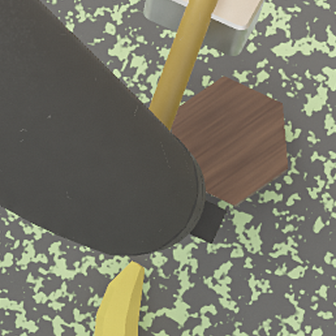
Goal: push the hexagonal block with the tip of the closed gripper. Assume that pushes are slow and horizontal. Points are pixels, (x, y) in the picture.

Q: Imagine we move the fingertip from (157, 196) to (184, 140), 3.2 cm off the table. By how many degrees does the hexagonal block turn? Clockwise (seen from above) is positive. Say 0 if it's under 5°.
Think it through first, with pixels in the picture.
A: In the picture, it goes mostly up.
The center of mass is at (229, 142).
The push's line passes left of the center of mass.
Pushing up, left of the center of mass, turns it clockwise.
Answer: 24
